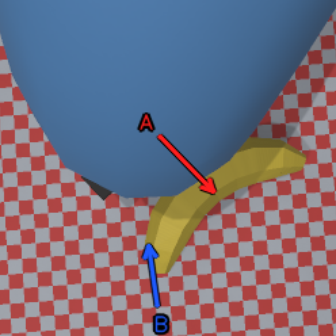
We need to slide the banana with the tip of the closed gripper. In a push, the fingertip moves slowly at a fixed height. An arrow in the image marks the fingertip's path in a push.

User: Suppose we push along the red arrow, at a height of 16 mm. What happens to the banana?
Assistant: It slides along with almost no turn.
